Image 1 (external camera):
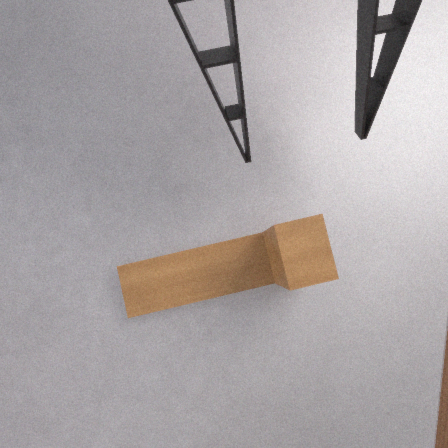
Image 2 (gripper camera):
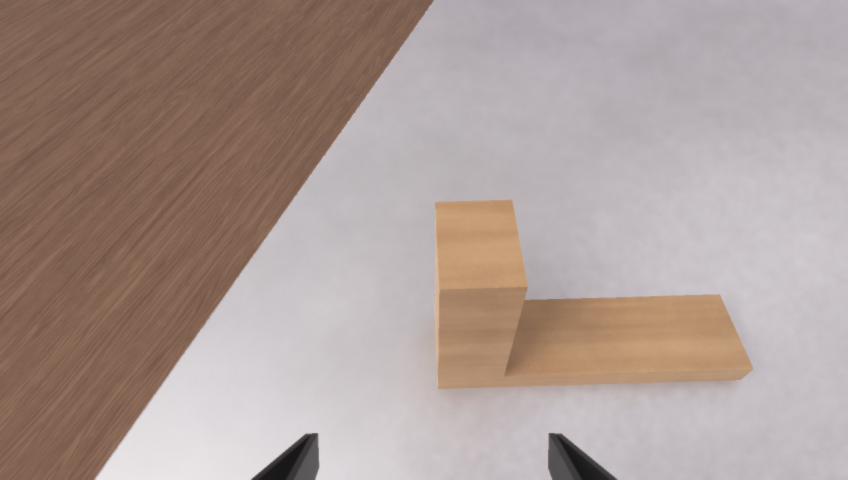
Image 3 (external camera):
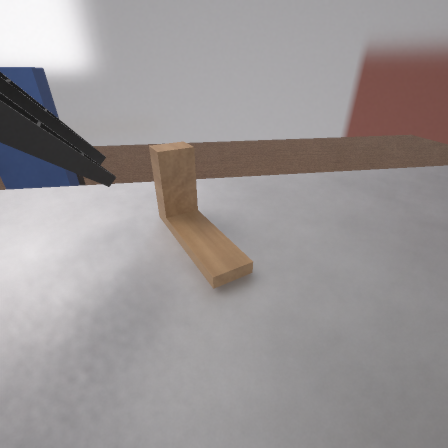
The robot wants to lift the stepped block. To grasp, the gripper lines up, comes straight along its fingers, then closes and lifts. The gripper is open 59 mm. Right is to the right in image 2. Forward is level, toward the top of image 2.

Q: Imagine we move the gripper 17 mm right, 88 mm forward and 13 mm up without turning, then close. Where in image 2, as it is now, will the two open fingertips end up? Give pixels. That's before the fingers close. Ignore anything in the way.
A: (393, 173) and (564, 172)

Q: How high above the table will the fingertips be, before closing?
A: 68 mm

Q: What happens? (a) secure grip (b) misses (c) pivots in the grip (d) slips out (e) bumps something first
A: b
